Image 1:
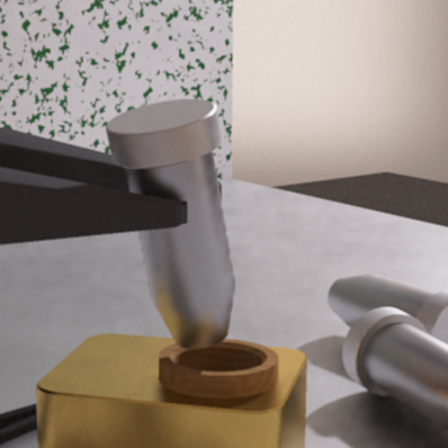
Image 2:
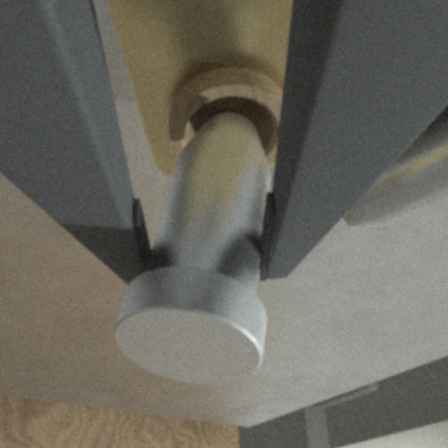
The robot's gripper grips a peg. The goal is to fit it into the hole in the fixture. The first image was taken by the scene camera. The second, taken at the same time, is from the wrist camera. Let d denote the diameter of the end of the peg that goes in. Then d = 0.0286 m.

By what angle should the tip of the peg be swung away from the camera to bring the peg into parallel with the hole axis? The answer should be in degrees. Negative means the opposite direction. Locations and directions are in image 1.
-9
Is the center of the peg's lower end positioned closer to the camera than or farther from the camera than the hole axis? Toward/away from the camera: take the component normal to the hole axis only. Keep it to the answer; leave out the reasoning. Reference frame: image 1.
Farther
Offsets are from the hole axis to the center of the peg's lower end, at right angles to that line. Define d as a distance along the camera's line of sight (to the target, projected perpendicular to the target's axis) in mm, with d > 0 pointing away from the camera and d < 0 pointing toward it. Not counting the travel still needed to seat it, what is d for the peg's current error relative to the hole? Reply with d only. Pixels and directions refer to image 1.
1.4
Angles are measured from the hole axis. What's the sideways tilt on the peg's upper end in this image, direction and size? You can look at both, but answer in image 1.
Left, 10°
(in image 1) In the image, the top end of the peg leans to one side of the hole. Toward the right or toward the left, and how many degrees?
Toward the left, 10°
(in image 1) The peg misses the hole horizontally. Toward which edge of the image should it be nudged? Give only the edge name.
right
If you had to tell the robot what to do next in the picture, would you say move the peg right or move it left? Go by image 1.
I'd say move it right.
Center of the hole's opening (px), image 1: [218, 356]
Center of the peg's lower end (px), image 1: [201, 336]
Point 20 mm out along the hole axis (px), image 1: [218, 298]
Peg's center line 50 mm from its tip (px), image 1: [175, 197]
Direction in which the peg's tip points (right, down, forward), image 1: [0.20, 0.92, 0.34]
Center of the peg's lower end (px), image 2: [229, 138]
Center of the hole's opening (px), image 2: [229, 137]
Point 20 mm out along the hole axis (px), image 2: [233, 184]
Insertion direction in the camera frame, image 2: [-0.04, -0.91, 0.42]
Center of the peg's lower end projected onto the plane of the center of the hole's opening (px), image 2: [228, 123]
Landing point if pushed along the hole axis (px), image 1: [201, 354]
